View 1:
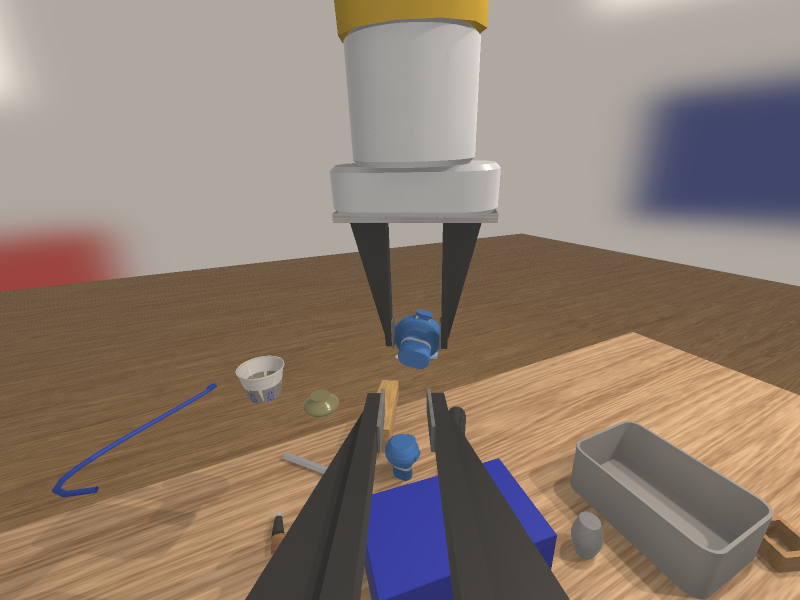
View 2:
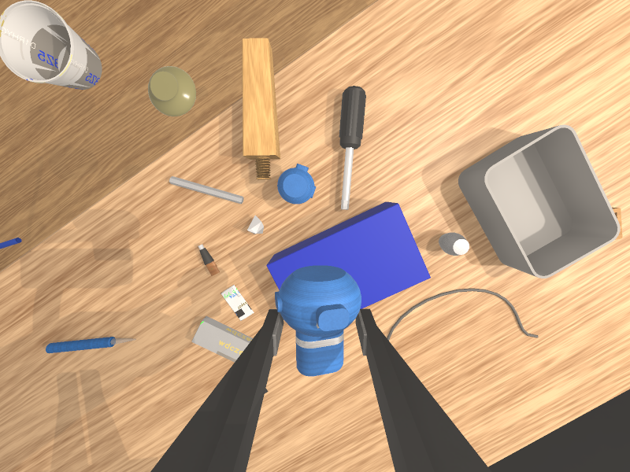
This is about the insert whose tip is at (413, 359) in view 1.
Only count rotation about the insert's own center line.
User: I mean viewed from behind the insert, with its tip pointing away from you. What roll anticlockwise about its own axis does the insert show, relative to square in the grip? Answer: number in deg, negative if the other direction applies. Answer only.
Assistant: 15
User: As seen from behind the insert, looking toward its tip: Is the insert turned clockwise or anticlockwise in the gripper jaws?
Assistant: anticlockwise
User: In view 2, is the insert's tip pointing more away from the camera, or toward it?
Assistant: away
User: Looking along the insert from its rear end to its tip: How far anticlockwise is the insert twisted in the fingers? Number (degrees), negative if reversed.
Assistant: 15
